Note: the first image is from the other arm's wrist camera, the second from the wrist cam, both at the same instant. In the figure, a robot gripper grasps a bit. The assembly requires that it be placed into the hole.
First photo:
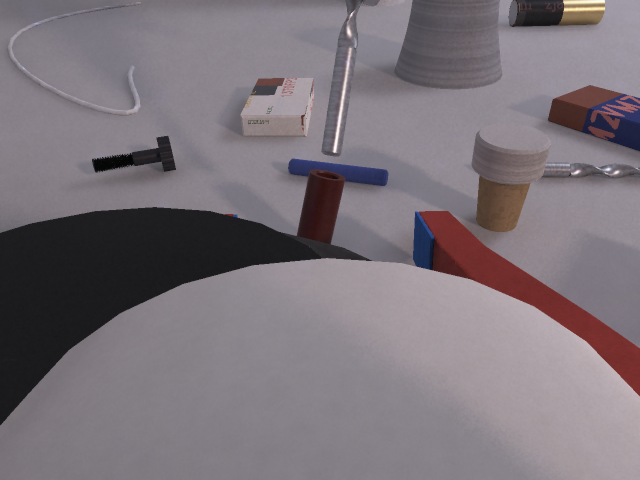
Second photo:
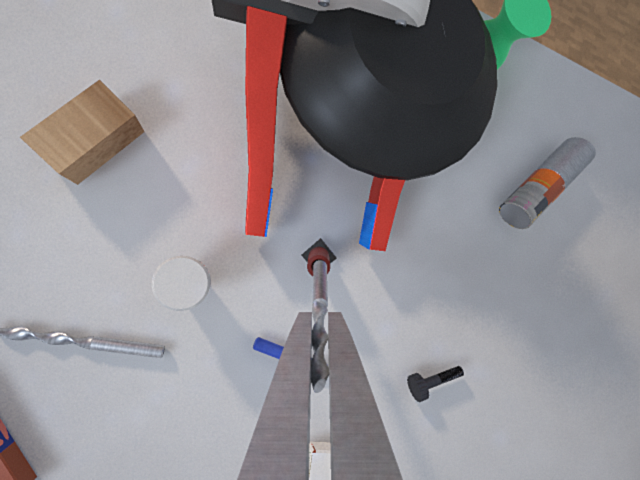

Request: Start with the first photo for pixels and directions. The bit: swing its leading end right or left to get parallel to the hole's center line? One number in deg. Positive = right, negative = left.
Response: -3.4

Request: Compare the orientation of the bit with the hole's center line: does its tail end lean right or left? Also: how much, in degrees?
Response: Left, 3.4°

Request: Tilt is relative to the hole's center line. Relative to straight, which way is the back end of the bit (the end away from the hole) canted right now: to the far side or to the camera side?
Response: Far side

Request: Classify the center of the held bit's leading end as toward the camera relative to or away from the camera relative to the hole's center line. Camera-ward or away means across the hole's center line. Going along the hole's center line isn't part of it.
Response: Toward

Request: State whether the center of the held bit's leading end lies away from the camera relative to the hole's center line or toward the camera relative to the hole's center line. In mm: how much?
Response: Toward, 2 mm
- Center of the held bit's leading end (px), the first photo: (330, 155)
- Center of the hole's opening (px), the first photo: (327, 174)
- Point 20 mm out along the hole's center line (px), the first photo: (341, 108)
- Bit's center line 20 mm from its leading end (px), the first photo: (341, 86)
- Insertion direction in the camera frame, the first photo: [-0.21, 0.92, 0.34]
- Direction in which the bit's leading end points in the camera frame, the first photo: [-0.15, 0.99, 0.06]
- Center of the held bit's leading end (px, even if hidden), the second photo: (320, 265)
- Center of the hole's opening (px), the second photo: (318, 266)
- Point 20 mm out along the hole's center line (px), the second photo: (318, 276)
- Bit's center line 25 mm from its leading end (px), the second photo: (320, 296)
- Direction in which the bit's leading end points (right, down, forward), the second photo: [0.00, -0.42, 0.91]
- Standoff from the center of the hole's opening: 6 mm
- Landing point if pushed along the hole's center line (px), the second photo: (320, 262)
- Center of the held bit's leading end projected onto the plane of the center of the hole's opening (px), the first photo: (326, 176)

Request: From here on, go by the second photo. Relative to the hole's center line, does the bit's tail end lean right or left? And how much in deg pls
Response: Left, 0.1°
